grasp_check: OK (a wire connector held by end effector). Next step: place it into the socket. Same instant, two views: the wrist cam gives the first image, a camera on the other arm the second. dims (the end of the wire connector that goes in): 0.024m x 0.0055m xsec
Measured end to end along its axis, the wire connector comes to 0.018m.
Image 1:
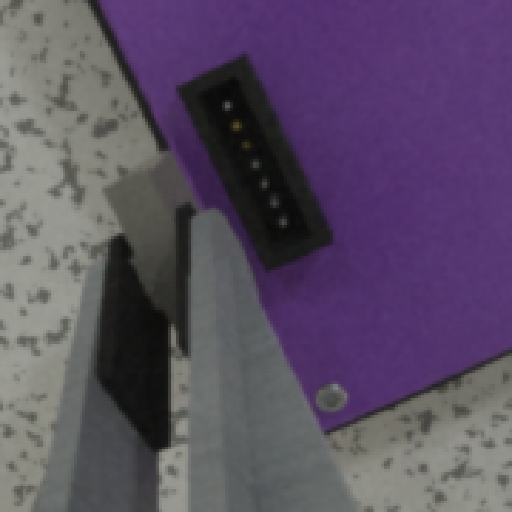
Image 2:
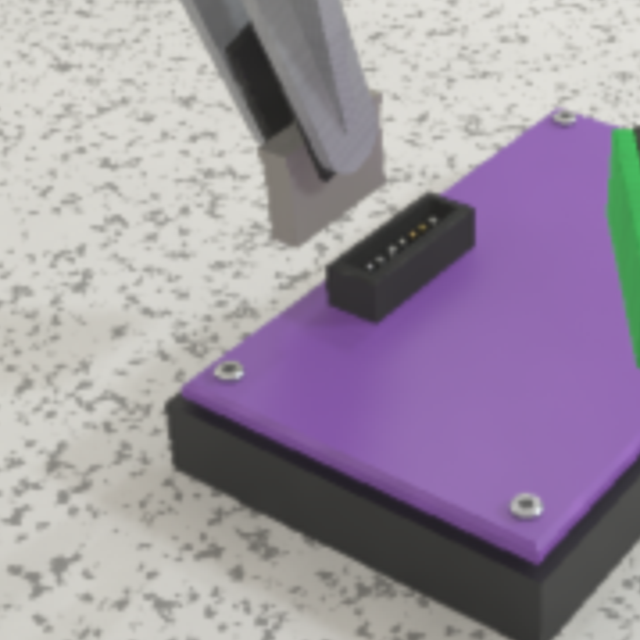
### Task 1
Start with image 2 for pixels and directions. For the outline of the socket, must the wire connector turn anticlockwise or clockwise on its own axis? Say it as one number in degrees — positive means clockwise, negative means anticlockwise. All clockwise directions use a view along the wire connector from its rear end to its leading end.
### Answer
0

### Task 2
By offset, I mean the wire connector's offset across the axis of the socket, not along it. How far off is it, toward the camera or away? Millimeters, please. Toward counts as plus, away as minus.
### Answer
-3.7 mm

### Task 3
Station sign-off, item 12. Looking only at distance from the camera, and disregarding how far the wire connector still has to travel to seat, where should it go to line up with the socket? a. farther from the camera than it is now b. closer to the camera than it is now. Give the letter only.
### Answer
b

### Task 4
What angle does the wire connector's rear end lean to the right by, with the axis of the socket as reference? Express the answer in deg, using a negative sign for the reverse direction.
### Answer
-2
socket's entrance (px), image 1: (255, 166)
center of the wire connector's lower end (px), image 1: (192, 235)
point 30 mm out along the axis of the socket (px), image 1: (240, 211)
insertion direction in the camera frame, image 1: [0.11, -0.11, 0.99]
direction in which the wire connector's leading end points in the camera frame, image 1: [0.13, -0.14, 0.98]
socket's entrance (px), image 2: (402, 234)
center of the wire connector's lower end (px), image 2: (330, 212)
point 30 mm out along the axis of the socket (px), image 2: (396, 74)
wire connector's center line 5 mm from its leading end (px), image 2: (328, 187)
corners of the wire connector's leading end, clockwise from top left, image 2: (272, 240), (361, 176), (386, 185), (298, 250)
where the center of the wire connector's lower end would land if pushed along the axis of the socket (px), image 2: (331, 225)
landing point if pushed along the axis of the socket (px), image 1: (194, 230)

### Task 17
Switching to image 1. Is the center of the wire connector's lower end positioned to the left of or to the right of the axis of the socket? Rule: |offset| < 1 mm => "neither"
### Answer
left

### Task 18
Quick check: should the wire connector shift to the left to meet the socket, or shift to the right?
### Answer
It should shift to the right.
